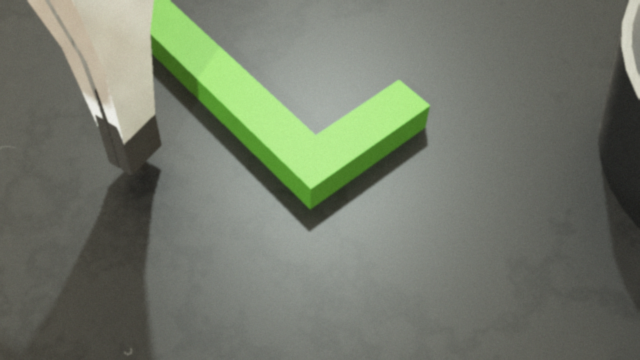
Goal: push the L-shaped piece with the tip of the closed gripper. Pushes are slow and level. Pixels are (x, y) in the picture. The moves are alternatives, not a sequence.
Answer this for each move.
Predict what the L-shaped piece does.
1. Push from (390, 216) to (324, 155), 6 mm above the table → It slides along with almost no turn.
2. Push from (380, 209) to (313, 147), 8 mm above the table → It slides along with almost no turn.
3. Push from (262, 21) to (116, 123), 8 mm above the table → It slides, and turns counterclockwise by about 45° (seen from above).
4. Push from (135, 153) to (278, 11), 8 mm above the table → It slides, and turns clockwise by about 45° (seen from above).
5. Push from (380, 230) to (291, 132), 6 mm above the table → It slides along with almost no turn.
